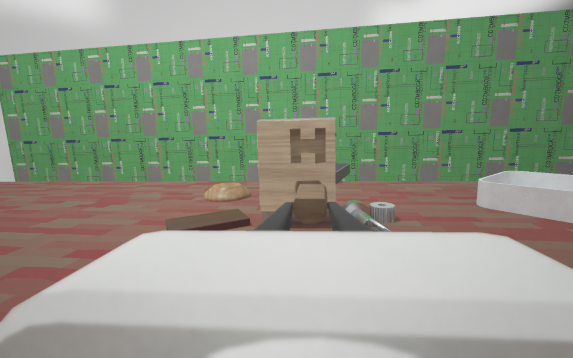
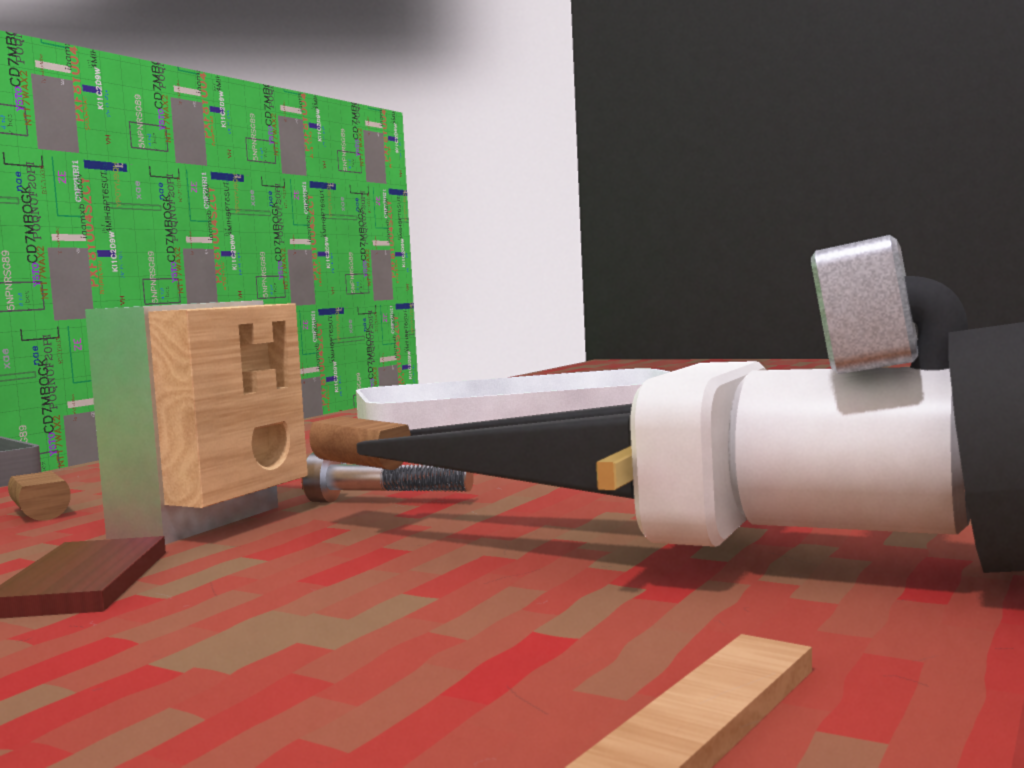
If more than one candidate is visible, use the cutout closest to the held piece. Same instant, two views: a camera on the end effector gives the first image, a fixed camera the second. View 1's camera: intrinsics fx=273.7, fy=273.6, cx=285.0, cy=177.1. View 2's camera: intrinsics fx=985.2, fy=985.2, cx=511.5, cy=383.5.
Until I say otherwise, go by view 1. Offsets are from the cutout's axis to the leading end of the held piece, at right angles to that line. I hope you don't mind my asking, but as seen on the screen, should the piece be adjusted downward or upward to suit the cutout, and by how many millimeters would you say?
Downward, 3.5 mm
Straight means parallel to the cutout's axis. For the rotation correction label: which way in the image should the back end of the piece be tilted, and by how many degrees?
Right, 3°
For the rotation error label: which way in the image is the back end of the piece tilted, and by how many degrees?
Left, 3°
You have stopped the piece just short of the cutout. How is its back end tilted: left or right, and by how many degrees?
Left, 3°
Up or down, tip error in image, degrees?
Up 4°
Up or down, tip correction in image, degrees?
Down 4°
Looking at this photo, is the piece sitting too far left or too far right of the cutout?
It's sitting too far right.
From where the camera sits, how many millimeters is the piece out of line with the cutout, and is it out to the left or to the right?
2.6 mm, to the right
